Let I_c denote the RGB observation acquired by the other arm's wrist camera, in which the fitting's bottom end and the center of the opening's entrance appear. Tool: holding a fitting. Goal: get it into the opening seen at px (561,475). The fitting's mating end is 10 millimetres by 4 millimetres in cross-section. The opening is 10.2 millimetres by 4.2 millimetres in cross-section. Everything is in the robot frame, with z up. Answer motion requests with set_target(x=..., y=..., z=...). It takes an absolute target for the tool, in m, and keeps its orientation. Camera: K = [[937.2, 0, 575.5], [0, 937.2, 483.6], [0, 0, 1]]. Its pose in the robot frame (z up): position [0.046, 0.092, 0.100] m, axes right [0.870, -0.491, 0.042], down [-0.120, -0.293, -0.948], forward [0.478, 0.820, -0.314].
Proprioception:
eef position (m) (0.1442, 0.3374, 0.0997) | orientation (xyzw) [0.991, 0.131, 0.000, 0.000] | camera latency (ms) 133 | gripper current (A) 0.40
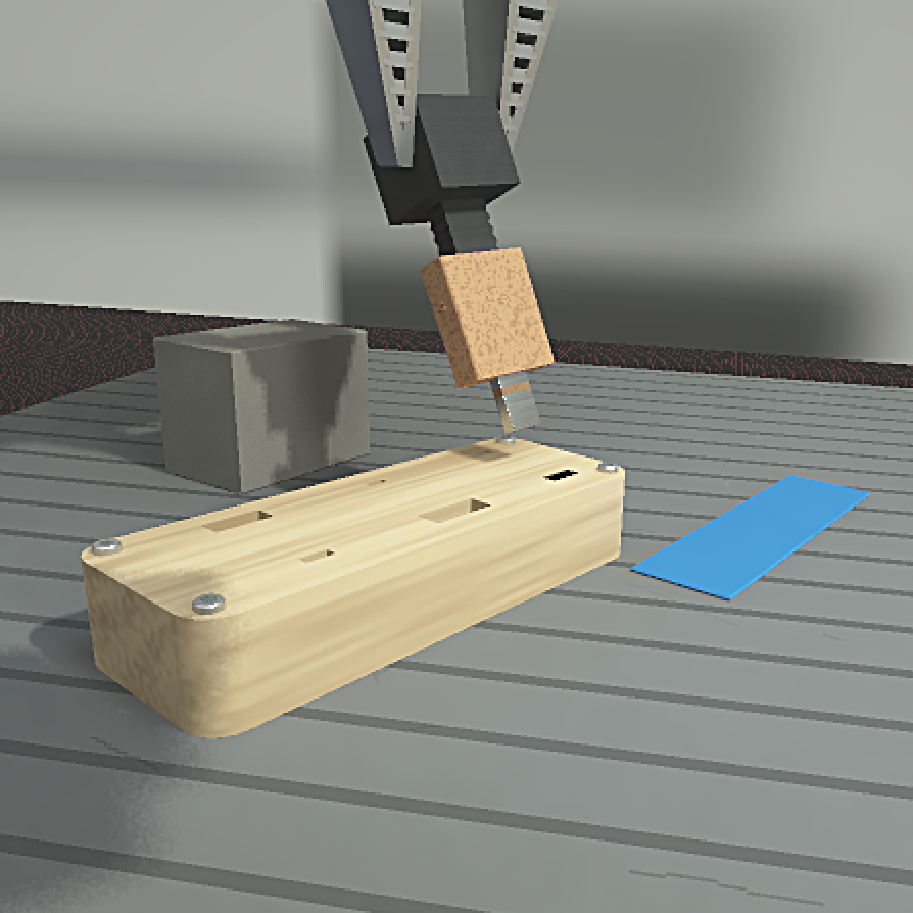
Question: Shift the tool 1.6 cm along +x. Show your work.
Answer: Now at (0.1442, 0.3374, 0.0997)
Move by (0.0160, 0.0000, 0.0000)
x: 0.1442 + 0.0160 = 0.1602
y: 0.3374 + 0.0000 = 0.3374
z: 0.0997 + 0.0000 = 0.0997
Final answer: set_target(x=0.1602, y=0.3374, z=0.0997)
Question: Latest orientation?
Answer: [0.991, 0.131, 0.000, 0.000]
